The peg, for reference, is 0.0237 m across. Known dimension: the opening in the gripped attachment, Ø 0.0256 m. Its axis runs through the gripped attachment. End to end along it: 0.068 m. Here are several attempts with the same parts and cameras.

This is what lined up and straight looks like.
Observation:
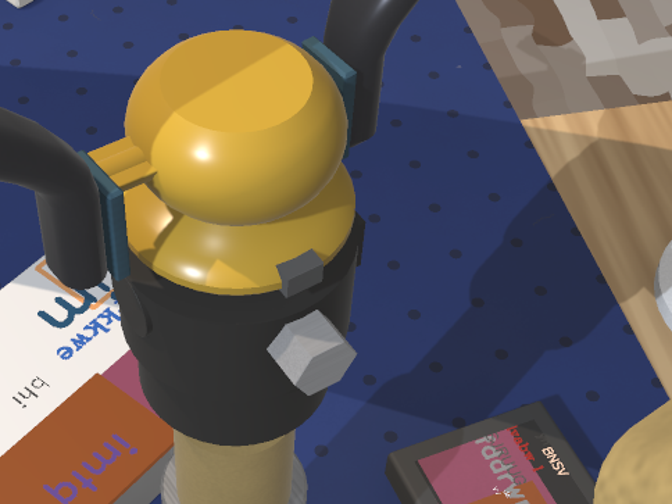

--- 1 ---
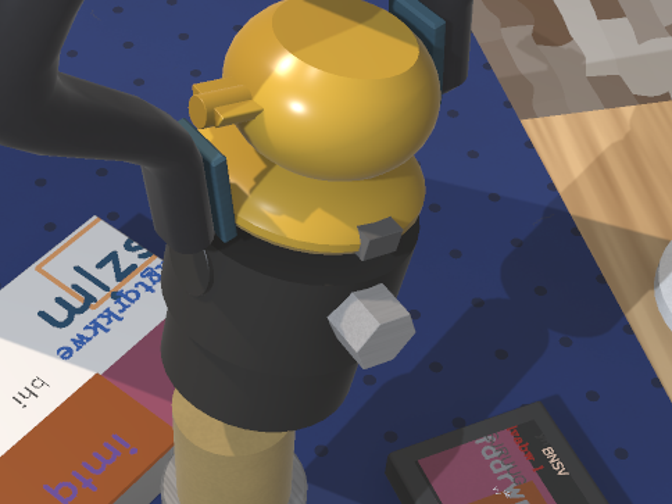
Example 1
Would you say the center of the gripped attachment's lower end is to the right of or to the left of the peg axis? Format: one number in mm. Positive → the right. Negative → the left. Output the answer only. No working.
3.9
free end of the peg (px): (234, 403)
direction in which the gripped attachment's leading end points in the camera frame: [-0.18, 0.70, 0.69]

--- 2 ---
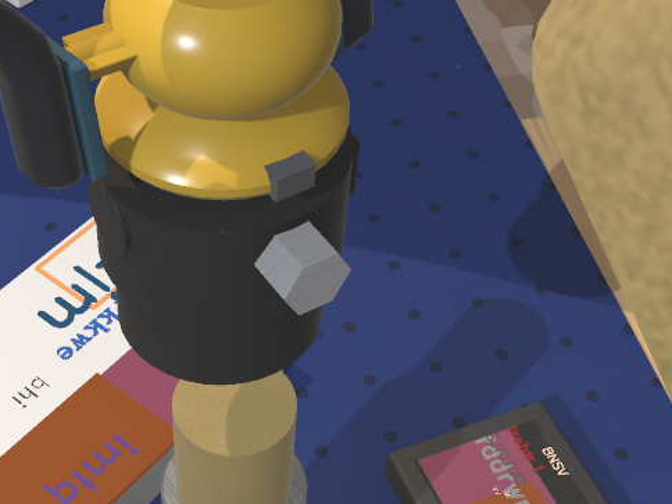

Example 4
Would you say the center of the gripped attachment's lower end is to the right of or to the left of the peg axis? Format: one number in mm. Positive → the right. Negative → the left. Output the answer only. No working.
-2.6
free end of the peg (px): (234, 403)
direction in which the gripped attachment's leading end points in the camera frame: [-0.01, 0.66, 0.75]

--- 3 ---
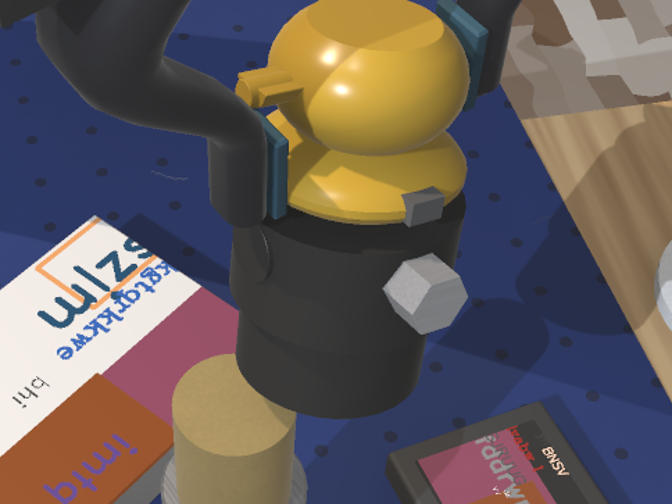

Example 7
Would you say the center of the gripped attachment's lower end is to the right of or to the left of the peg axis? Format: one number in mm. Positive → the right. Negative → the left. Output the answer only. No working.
17.1
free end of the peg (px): (234, 403)
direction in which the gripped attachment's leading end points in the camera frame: [-0.07, 0.80, 0.60]

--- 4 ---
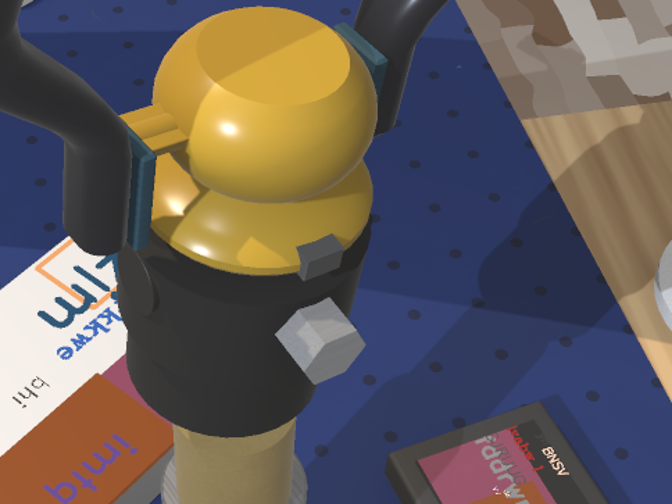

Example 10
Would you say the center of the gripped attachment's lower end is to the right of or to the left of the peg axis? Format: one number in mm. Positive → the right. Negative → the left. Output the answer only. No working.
-2.0
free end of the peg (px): (234, 403)
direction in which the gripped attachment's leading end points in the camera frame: [-0.11, 0.64, 0.76]

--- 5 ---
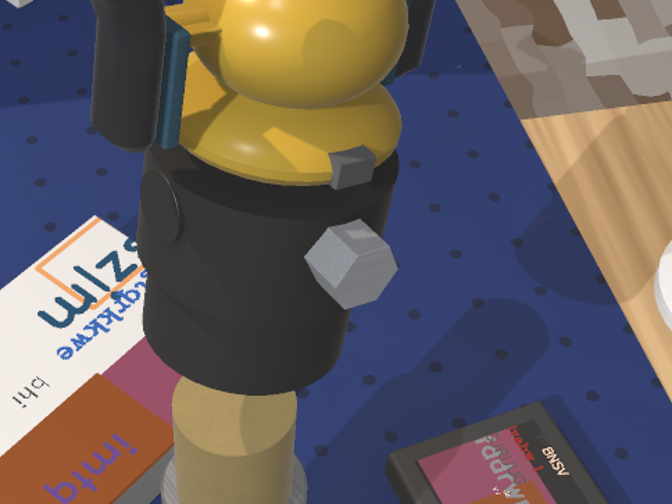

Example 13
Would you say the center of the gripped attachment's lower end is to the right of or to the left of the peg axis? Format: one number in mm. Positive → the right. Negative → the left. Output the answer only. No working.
1.4
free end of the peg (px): (234, 403)
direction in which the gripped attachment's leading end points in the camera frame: [-0.12, 0.76, 0.63]

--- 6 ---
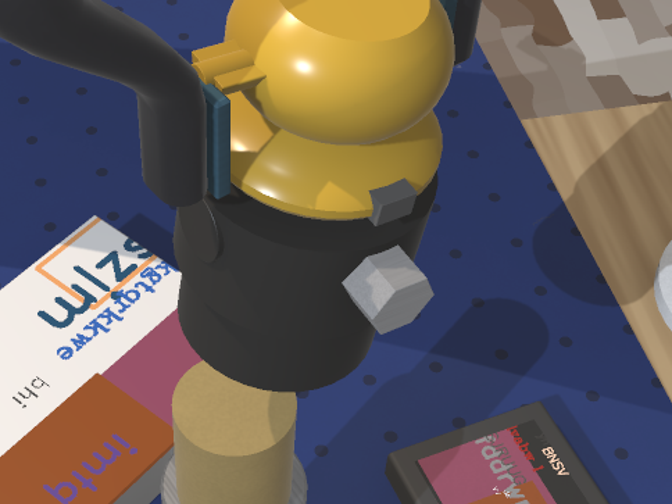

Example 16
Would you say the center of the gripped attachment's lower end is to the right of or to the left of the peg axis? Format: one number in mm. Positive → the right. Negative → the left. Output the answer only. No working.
7.2
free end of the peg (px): (234, 403)
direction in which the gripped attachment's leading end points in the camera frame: [-0.13, 0.64, 0.76]

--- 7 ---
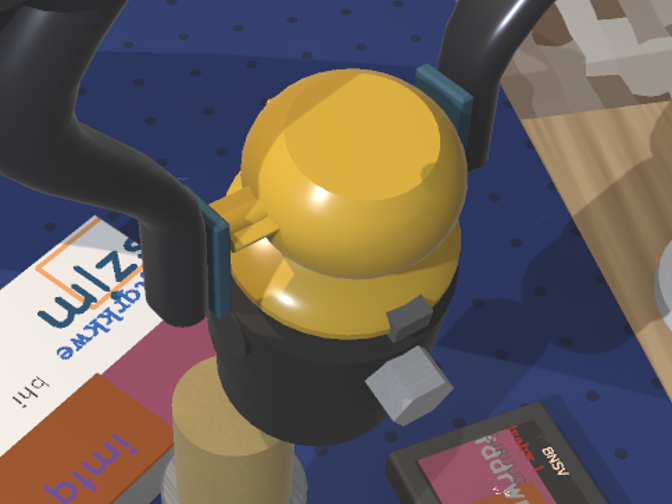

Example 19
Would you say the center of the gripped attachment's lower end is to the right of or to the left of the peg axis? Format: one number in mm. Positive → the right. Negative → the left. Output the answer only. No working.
13.9
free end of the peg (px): (234, 403)
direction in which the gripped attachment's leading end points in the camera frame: [-0.05, 0.47, 0.88]
